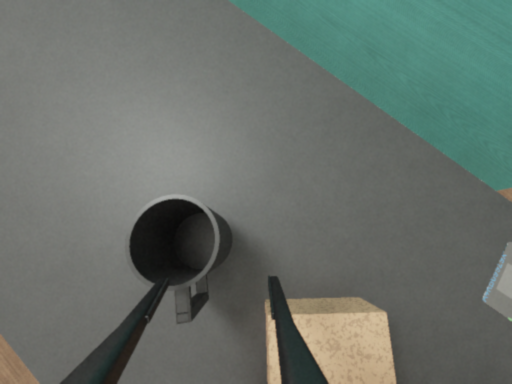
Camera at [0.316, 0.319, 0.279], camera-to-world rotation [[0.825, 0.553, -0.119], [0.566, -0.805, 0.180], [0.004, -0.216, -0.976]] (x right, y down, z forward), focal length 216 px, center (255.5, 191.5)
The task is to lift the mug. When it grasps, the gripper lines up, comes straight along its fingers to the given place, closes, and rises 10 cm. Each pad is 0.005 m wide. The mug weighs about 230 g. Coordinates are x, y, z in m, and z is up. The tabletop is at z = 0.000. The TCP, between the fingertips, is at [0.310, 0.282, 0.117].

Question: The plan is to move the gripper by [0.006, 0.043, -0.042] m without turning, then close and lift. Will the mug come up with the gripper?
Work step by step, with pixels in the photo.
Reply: Open fingertips: [221, 235] and [296, 233]
Their height above the table: 0.075 m
Way in: a finger hits the mug at [214, 257].
Answer: No.

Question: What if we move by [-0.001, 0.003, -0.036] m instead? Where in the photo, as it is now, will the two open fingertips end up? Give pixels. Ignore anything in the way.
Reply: [186, 269] and [266, 267]

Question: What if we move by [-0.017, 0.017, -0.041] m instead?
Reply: [184, 244] and [260, 242]

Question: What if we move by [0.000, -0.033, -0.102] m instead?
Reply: [185, 289] and [246, 288]

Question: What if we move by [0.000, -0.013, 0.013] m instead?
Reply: [148, 302] and [257, 299]
